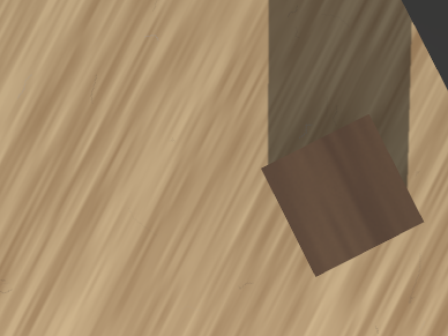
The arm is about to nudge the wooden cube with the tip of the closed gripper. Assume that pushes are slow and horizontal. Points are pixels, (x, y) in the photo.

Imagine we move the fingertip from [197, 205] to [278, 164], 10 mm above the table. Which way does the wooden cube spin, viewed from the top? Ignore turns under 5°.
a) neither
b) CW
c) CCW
b
